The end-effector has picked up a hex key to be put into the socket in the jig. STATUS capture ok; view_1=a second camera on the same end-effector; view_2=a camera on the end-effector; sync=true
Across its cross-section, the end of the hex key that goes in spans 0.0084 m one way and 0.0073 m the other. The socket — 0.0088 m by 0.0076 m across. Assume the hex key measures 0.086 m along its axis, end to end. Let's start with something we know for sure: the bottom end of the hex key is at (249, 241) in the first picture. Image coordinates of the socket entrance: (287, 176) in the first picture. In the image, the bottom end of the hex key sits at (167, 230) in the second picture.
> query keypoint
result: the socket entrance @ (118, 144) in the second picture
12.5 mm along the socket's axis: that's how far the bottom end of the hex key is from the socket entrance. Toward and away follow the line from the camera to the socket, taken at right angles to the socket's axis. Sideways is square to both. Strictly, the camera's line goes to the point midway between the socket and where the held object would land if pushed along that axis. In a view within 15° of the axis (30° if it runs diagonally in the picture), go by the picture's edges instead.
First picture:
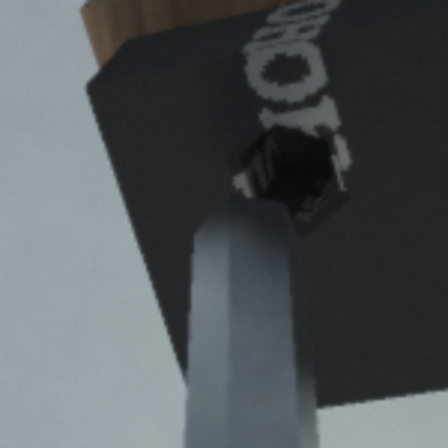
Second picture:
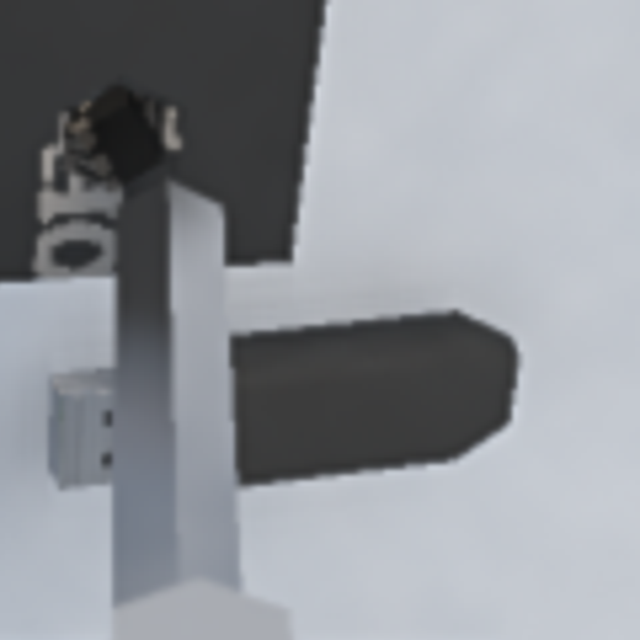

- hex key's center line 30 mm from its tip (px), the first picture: (251, 400)
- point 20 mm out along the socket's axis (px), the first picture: (222, 281)
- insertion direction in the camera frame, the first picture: [0.25, -0.50, 0.83]
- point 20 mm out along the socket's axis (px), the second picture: (199, 289)
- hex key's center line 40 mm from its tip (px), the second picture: (175, 584)
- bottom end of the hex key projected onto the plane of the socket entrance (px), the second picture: (118, 143)
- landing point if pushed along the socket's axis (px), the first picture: (288, 178)
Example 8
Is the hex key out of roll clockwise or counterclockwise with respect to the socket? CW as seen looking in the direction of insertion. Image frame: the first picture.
counterclockwise
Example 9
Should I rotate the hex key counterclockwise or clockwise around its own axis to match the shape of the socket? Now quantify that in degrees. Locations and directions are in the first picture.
clockwise, 4 deg
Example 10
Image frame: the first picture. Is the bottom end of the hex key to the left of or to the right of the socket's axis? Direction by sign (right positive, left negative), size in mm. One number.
0.0
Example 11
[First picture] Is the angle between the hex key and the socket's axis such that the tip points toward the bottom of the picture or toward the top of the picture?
down
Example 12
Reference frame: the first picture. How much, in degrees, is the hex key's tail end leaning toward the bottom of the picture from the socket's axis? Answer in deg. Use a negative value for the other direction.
-5
